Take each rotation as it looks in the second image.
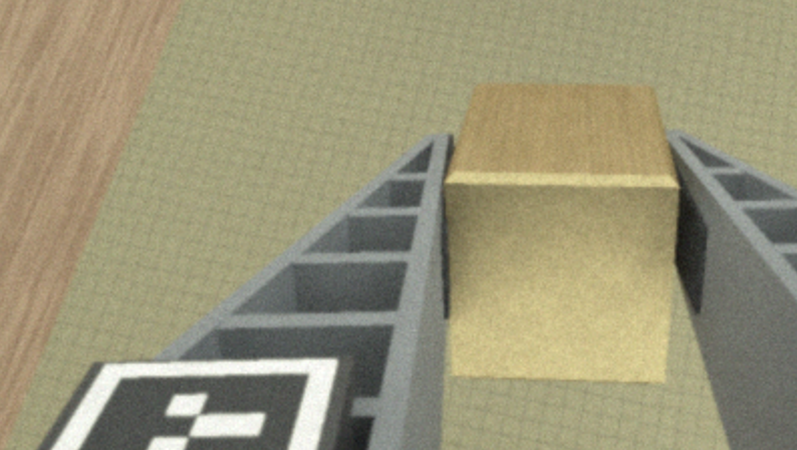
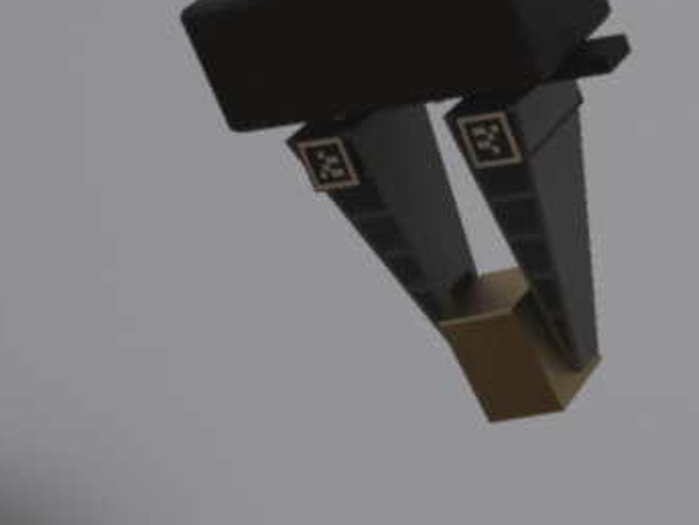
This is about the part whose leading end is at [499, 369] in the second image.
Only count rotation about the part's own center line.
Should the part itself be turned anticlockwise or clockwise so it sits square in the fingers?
Clockwise
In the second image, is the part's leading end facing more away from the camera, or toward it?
Toward
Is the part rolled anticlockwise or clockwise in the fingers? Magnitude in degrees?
Anticlockwise, 5.3°
